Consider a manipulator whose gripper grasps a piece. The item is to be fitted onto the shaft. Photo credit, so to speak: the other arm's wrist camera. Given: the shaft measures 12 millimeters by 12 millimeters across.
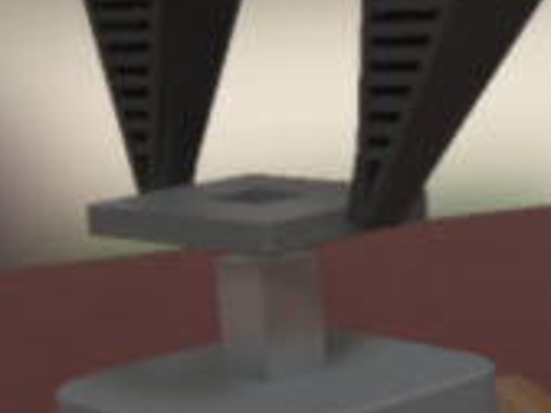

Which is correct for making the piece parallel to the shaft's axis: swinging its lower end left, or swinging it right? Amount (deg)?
2° right

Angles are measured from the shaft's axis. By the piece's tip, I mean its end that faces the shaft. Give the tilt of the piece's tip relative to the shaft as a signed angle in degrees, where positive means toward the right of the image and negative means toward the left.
-2°

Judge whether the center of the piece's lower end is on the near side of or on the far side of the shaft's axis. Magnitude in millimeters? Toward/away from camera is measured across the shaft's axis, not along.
Unclear from this view: somewhere between 6.0 mm to the near side and 8.0 mm to the far side. A closer look or another angle would help.

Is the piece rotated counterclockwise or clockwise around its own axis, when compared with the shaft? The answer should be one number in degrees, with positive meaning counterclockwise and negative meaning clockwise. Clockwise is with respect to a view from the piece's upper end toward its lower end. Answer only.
10

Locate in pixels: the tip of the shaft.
[265, 255]

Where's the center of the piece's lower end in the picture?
[259, 226]

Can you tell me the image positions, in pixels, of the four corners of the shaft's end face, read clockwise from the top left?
[215, 259], [272, 246], [316, 252], [259, 265]

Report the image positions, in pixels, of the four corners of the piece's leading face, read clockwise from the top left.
[83, 235], [252, 200], [432, 217], [268, 257]

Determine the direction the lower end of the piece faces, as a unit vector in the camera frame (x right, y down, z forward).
[0.04, 0.99, 0.16]

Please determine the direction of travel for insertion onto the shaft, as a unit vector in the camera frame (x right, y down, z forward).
[0.08, 0.98, 0.15]

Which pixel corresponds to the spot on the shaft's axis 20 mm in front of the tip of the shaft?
[255, 135]

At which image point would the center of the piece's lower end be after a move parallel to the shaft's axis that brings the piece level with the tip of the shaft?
[261, 256]
